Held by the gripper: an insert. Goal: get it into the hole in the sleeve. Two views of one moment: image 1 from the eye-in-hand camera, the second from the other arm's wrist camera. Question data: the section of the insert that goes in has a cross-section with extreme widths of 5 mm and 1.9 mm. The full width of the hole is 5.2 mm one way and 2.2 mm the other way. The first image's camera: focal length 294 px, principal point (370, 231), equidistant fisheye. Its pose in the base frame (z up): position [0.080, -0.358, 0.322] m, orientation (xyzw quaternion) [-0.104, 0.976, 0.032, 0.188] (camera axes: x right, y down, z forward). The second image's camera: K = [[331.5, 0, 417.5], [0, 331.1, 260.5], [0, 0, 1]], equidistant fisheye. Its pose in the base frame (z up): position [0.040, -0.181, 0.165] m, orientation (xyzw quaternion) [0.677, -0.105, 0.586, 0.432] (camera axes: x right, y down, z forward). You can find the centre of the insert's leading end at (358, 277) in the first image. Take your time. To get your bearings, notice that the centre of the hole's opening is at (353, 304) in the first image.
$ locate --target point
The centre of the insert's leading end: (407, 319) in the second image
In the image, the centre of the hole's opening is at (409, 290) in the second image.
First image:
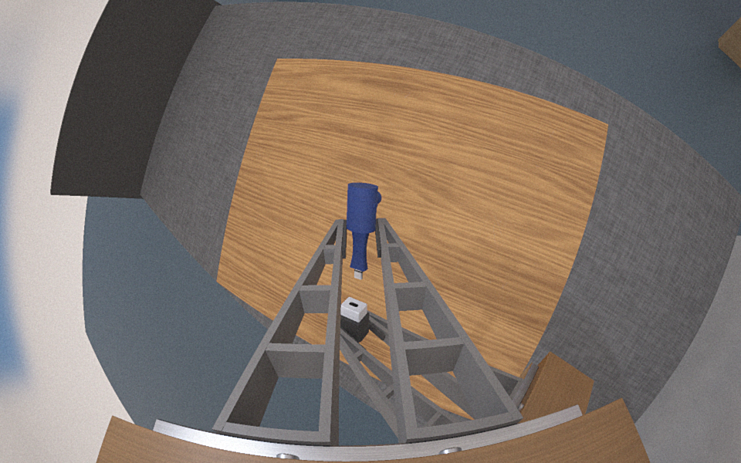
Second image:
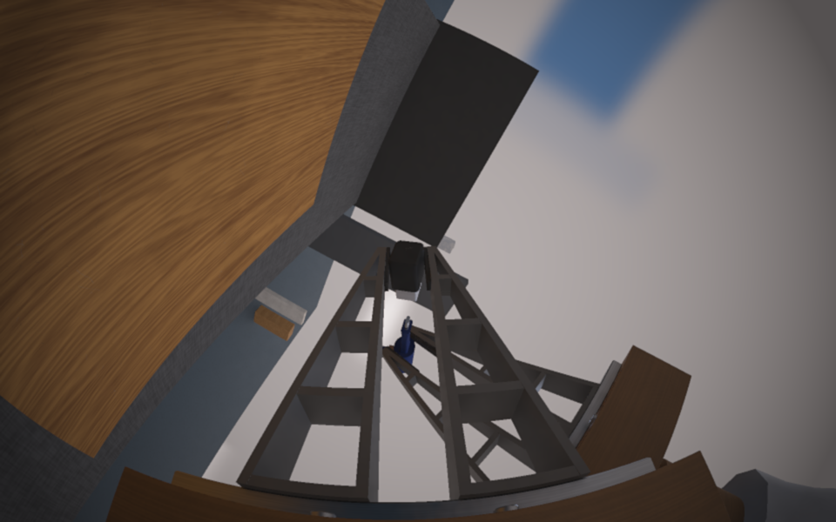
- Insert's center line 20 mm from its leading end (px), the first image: (360, 242)
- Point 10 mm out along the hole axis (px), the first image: (353, 291)
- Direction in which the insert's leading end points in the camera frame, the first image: [-0.06, 0.93, 0.36]
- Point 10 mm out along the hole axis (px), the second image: (410, 304)
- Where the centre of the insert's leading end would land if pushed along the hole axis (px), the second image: (405, 294)
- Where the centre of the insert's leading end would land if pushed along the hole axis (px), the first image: (358, 304)

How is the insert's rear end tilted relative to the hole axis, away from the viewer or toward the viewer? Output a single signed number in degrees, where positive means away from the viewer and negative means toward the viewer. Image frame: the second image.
4

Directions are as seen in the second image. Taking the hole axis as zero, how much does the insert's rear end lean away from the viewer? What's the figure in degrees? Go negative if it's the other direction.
4

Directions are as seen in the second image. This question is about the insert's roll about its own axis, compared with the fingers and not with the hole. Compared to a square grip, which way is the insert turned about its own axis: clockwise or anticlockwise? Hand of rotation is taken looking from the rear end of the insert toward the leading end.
Clockwise

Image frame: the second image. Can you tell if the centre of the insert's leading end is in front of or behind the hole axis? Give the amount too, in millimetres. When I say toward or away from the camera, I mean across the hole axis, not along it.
In front, 1.9 mm

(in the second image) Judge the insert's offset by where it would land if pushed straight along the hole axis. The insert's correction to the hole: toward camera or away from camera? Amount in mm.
Away from camera, 1.9 mm.

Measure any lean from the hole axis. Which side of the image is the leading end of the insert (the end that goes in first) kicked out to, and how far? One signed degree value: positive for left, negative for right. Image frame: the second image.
-7°

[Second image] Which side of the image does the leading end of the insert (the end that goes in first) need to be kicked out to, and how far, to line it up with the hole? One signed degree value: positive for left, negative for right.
7°

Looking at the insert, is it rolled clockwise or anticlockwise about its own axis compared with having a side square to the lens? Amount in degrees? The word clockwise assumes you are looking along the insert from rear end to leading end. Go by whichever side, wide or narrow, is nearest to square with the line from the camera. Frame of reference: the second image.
Can't tell exactly from this view: somewhere between 0 deg and 30 deg anticlockwise. A closer look or another angle would help.

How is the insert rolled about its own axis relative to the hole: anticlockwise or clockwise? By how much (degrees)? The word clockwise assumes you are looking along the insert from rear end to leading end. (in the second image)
Can't tell exactly from this view: probably between 8 deg clockwise and 22 deg anticlockwise. I'd look again from closer, or from another side.
